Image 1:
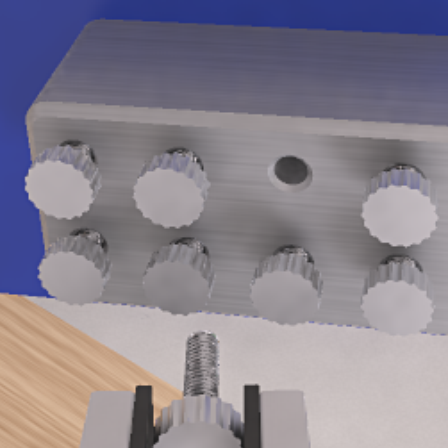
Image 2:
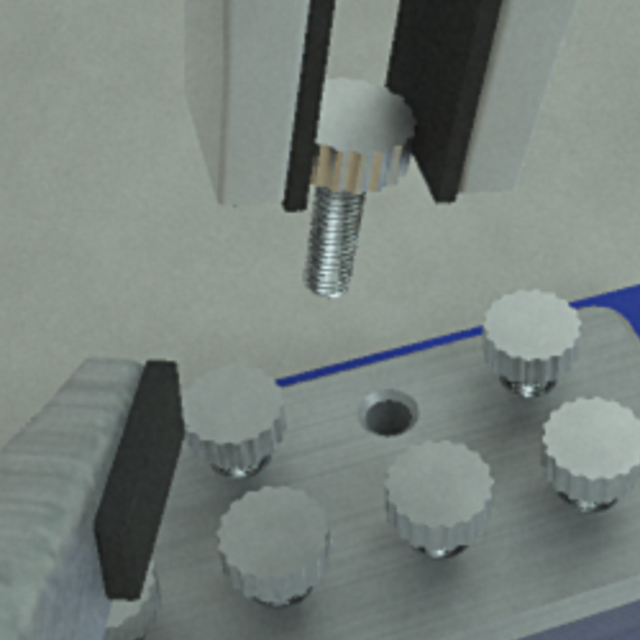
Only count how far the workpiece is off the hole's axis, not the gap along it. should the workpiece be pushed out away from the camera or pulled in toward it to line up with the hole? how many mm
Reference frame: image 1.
pulled in toward the camera, 9.5 mm
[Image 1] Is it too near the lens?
No
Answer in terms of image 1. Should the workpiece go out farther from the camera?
No
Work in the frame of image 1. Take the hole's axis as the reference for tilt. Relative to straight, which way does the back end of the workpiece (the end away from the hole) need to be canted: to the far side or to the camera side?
Far side
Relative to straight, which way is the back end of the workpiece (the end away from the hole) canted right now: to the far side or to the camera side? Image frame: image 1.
Camera side
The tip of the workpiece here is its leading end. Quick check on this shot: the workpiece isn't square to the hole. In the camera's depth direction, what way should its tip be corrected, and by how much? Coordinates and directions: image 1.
Toward the camera, 3°
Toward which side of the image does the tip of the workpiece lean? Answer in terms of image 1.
Left
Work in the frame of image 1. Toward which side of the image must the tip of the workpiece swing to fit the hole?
Right
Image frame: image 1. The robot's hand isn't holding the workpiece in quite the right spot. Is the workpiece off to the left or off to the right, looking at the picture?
It's off to the left.
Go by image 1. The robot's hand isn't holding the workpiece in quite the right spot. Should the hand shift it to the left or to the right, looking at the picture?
It should shift it to the right.
